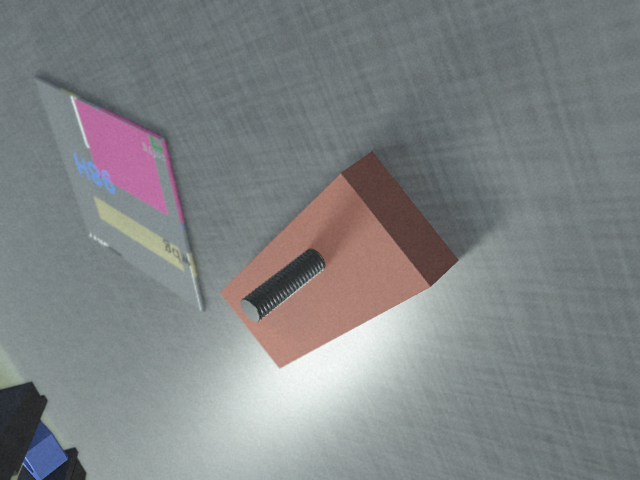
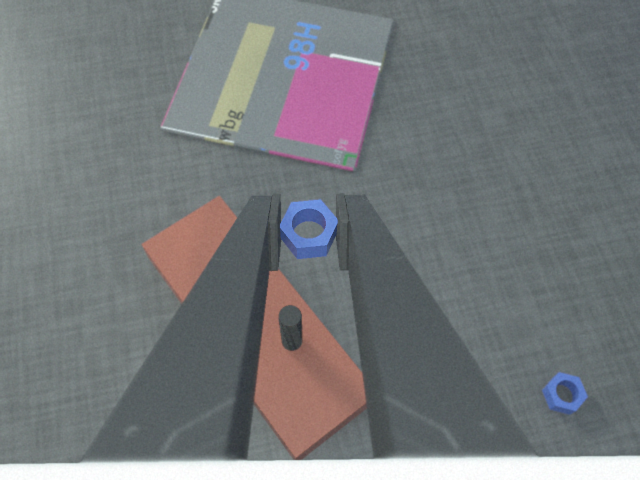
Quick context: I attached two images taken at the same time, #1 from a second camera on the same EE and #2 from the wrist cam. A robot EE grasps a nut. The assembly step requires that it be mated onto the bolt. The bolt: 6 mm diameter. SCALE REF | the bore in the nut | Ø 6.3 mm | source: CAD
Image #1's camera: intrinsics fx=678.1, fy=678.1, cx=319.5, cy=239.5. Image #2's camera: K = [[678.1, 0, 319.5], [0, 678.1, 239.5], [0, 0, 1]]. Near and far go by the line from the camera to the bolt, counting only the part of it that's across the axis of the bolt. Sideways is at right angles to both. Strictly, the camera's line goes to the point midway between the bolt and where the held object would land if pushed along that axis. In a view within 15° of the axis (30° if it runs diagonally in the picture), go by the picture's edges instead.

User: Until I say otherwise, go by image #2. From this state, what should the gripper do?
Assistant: Shift the nut 4.9 mm left. Then guide it straight on.
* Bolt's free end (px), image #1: (249, 310)
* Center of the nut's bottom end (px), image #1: (49, 436)
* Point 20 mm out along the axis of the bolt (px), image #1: (173, 370)
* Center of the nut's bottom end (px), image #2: (308, 235)
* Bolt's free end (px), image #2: (290, 315)
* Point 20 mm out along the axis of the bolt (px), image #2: (287, 284)
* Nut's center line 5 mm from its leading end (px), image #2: (308, 223)
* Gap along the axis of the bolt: 44.1 mm
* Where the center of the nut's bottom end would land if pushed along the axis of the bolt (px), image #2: (309, 315)
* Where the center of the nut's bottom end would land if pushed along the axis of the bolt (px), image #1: (242, 291)
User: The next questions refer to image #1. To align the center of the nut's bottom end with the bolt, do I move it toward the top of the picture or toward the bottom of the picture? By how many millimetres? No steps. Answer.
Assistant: Down, 4.0 mm
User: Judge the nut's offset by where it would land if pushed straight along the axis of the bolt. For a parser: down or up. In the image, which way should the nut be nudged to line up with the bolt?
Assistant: down
